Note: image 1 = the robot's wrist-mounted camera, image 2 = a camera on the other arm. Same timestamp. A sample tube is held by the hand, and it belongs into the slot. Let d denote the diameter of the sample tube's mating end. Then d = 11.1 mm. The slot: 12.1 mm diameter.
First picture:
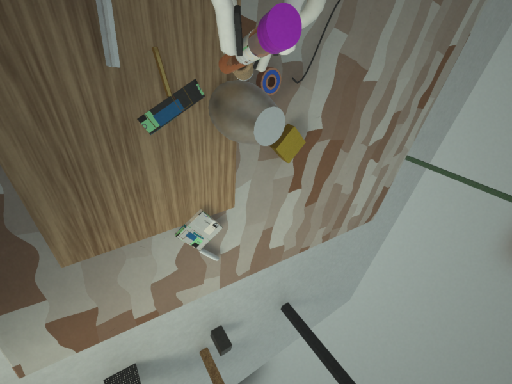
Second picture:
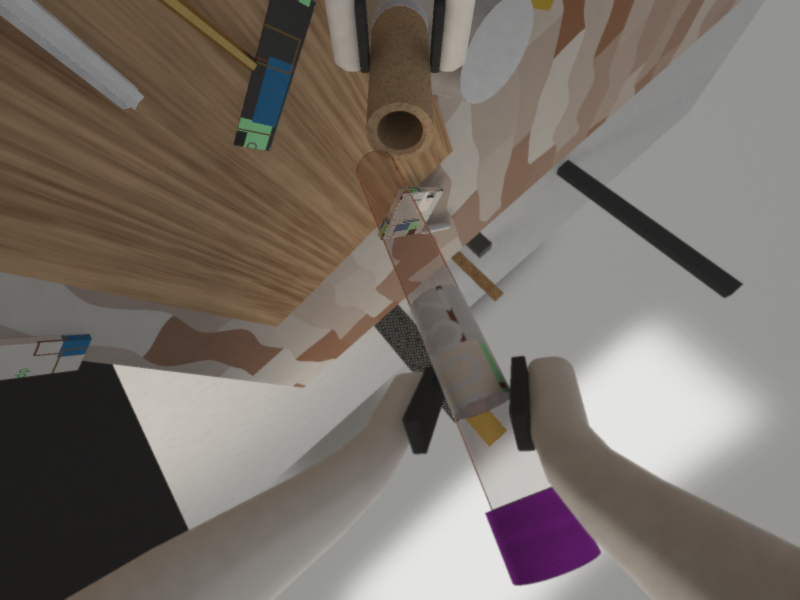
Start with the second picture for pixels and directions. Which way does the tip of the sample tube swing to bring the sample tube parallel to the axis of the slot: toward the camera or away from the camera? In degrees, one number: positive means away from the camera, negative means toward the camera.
-8
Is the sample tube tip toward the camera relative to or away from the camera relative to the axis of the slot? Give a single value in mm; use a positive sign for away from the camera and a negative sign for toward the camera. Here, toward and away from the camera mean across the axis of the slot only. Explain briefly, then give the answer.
Tip at (375, 166), slot at (399, 133)
Gap along the axis ≈ 4.4 mm
Pushed straight in, it lands at (375, 155)
Its miss has a component of 22.3 px away from the camera
Scale that way ≈ 3.02 px/mm
Offset = 22.3 / 3.02 = 7.4 mm
So: 7.4
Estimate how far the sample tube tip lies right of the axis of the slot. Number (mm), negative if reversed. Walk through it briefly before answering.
Tip at (375, 166), slot at (399, 133)
Gap along the axis ≈ 4.4 mm
Pushed straight in, it lands at (375, 155)
Its miss has a component of 24.0 px left
Scale that way ≈ 3.69 px/mm
Offset = 24.0 / 3.69 = 6.5 mm
So: -6.5
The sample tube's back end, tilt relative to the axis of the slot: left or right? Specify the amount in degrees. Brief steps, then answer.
Tip at (375, 166)
50 mm back along its center line: (442, 315)
If it were straight, that would be at (368, 339)
The difference has a component of 72.5 px right
At about 4.77 px/mm, that's 72.5 / 4.77 = 15.2 mm
Its back end leans asin(15.2 / 50) = 18° that way, so its tip points left
So: right, 18°
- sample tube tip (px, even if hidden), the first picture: (226, 65)
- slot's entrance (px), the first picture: (239, 60)
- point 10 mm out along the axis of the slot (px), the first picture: (238, 57)
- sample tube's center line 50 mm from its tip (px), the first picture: (247, 51)
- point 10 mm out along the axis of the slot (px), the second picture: (399, 161)
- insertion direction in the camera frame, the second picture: [0.00, -0.90, 0.44]
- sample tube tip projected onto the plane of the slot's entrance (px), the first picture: (227, 66)
